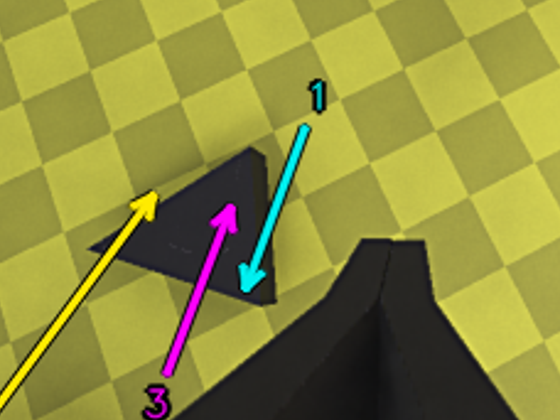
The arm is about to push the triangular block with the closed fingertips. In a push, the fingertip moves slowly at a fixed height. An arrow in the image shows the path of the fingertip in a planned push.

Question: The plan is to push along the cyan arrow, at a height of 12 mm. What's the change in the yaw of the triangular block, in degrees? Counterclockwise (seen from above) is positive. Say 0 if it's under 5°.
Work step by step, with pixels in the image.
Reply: The push goes from (305, 128) to (245, 288).
In the image, it goes mostly down.
The center of mass is at (210, 233). Projected to the push's height, it's at (205, 233).
The push's line passes right of the center of mass.
Pushing down, right of the center of mass, turns it clockwise.
Answer: -16
